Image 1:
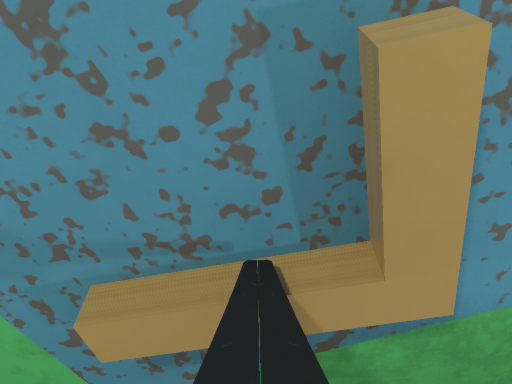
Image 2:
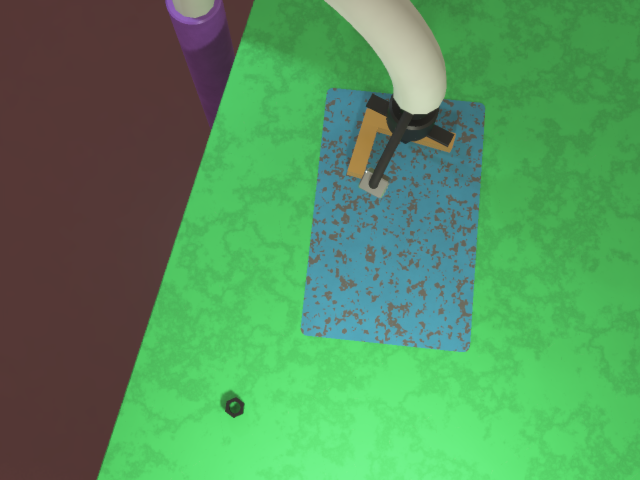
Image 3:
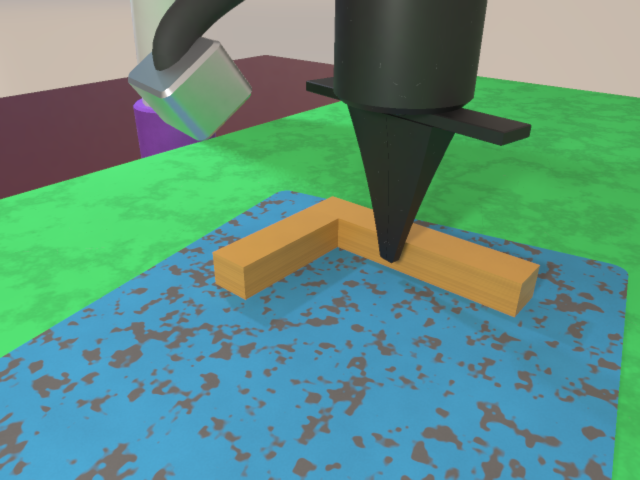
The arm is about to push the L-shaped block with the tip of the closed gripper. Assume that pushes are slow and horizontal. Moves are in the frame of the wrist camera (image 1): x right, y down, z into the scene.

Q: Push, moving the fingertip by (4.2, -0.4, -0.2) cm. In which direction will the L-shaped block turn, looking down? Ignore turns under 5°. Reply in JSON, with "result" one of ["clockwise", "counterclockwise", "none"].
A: {"result": "none"}
